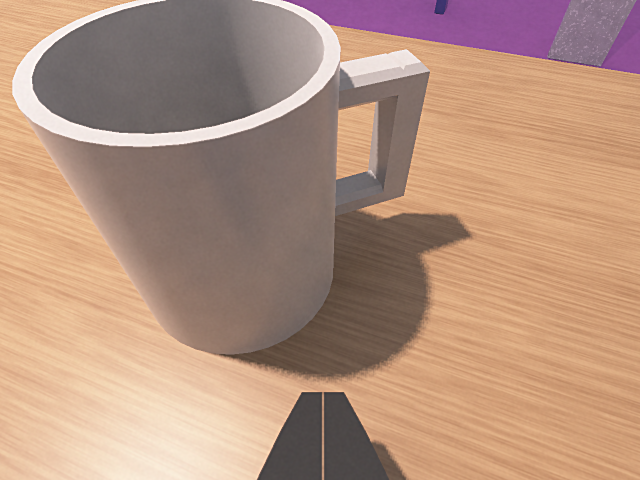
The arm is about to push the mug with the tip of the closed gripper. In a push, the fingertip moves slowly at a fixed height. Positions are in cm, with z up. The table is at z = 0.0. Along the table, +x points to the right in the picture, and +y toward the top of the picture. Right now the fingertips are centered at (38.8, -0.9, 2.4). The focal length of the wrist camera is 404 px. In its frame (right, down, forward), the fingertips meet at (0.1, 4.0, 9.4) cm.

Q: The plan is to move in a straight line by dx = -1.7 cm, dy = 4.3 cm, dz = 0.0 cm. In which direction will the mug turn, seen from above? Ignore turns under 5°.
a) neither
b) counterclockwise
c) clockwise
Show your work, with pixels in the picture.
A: The push goes from (322, 412) to (266, 263).
In the picture, it goes mostly up.
The center of mass is at (244, 194). Projected to the push's height, it's at (249, 218).
The push's line passes through the center of mass.
Pushing up, through the center of mass, slides it with almost no turn.
Answer: a

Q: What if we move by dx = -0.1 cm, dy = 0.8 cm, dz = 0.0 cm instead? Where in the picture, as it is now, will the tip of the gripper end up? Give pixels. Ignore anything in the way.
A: (318, 379)
